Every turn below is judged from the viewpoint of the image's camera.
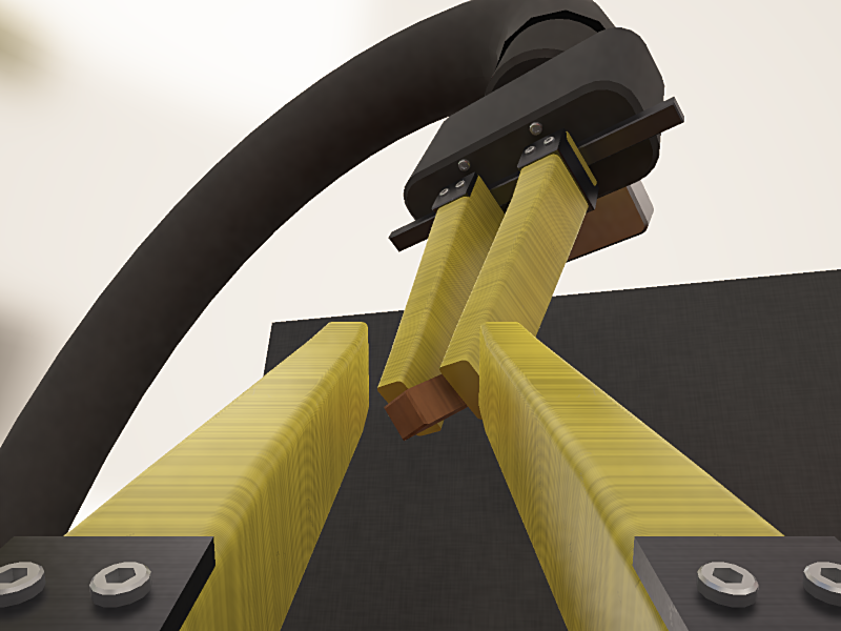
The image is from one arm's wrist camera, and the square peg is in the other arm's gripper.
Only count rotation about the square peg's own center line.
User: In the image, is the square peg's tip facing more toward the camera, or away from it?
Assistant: toward

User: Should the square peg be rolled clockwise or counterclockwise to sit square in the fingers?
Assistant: clockwise

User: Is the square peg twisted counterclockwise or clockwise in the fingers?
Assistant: counterclockwise
